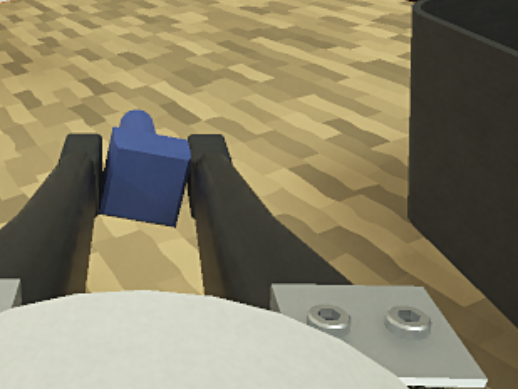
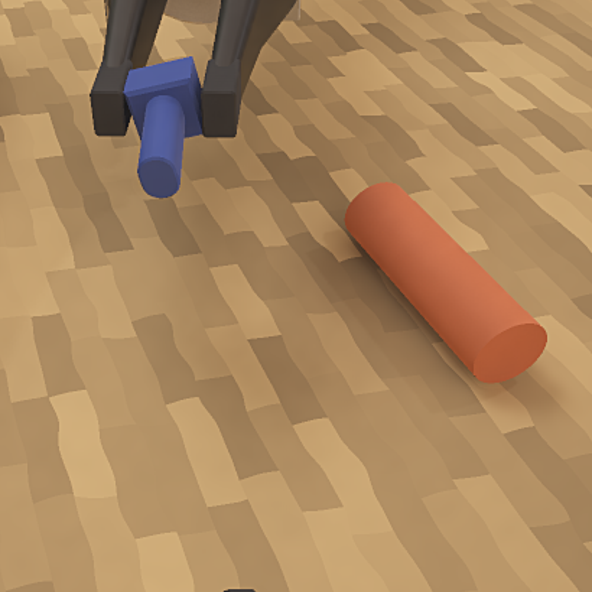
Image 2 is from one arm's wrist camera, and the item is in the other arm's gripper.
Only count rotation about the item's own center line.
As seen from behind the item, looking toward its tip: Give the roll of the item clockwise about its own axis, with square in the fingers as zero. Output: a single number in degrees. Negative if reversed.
+12
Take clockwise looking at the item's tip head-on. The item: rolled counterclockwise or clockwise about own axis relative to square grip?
counterclockwise
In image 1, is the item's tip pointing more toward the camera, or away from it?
away
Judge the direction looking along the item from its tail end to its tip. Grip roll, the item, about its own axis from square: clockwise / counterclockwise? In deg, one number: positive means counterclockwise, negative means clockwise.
-12
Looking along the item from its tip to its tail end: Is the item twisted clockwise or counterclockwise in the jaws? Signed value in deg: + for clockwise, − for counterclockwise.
-12
